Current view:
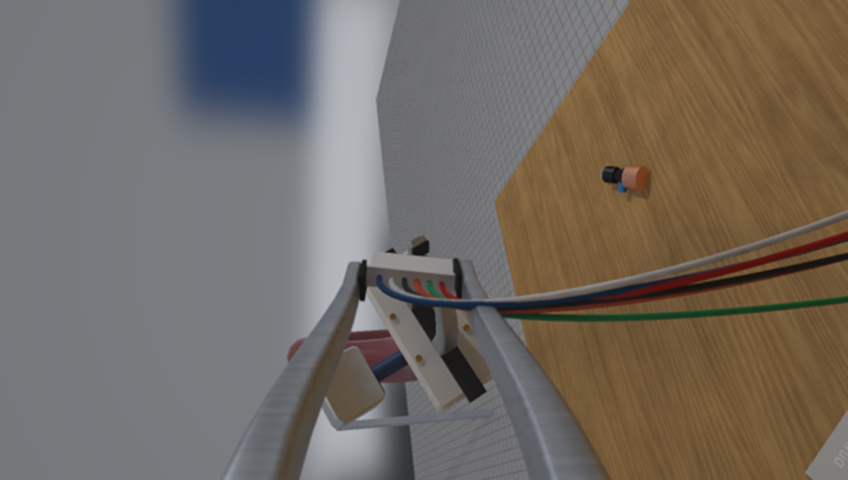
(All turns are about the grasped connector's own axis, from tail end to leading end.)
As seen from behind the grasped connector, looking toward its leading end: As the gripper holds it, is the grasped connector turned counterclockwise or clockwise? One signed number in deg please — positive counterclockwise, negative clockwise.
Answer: -6.7
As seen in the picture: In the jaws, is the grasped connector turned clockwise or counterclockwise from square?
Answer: clockwise
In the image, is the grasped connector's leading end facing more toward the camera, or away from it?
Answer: away
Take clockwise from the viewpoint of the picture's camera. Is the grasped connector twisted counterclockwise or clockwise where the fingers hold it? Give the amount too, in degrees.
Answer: clockwise, 6.7°
